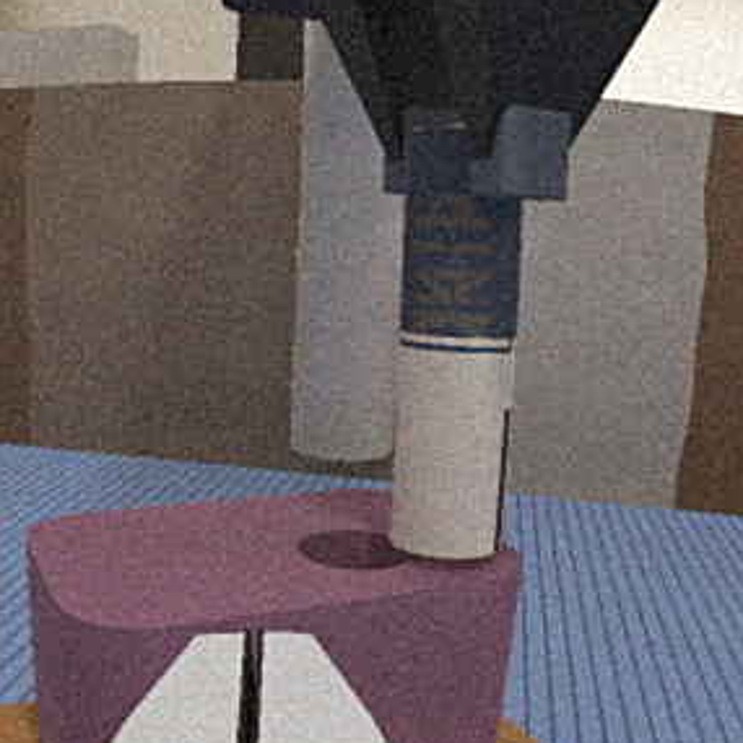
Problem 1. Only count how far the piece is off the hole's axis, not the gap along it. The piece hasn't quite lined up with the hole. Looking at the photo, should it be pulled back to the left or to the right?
It should be pulled back to the left.
